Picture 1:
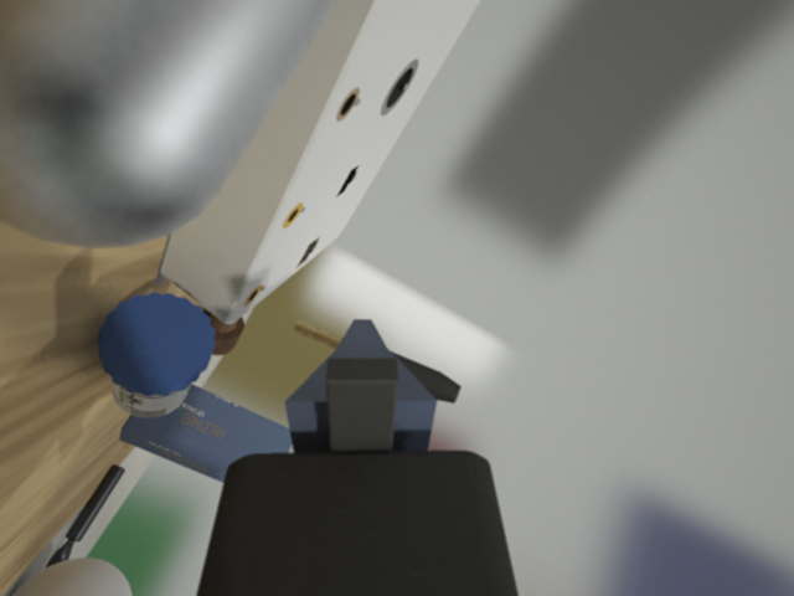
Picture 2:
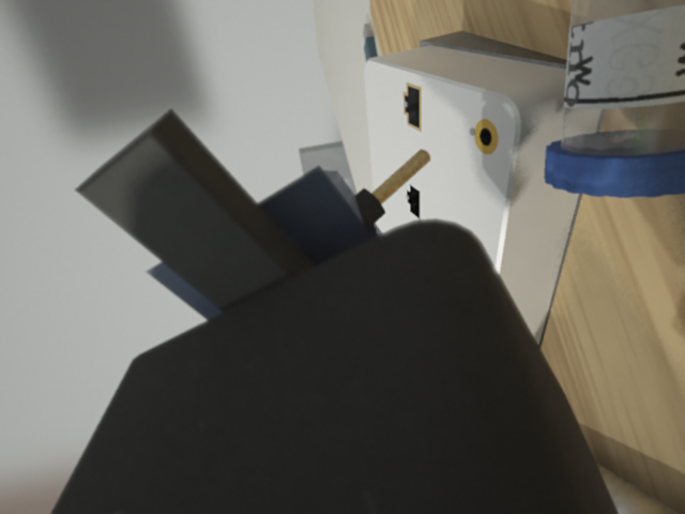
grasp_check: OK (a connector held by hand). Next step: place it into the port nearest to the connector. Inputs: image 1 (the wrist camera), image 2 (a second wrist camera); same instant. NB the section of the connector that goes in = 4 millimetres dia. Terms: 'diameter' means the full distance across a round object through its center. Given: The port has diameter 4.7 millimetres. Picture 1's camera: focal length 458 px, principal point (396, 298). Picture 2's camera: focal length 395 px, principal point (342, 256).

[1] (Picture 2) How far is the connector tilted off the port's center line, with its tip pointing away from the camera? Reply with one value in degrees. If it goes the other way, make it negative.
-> -6

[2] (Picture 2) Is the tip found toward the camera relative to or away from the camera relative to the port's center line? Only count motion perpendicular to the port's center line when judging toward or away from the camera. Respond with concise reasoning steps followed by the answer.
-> Picture 2: tip at (426, 153), port at (485, 137)
Picture 1: tip at (297, 325), port at (253, 295)
Let g be the gap along the axis, d the offset away from picture 2's camera, and s the offset downward in picture 2
s ≈ -0.2 mm
In picture 2 it looks 14.2 mm out along the axis: 0.79 g + 0.62 d = 14.2
In picture 1 it looks -0.8 mm across the axis (down is positive): -0.96 d - 0.29 s = -0.8
Solving: g = 17.3 mm, d = 0.9 mm
=> Away

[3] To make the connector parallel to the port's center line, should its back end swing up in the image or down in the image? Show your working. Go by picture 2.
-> Tip at (426, 153)
20 mm back along its center line: (368, 206)
If it were straight, that would be at (354, 174)
The difference has a component of 34.4 px down in the image
At about 4.14 px/mm, that's 34.4 / 4.14 = 8.3 mm
Its back end leans asin(8.3 / 20) = 25° that way, so its tip points up in the image
=> Up
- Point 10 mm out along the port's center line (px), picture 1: (277, 314)
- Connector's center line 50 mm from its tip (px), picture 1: (436, 385)
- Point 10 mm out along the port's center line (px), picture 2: (453, 146)
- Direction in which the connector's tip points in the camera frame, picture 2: [0.74, -0.67, 0.06]
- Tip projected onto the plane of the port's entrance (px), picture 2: (483, 137)
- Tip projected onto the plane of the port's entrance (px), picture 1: (255, 293)
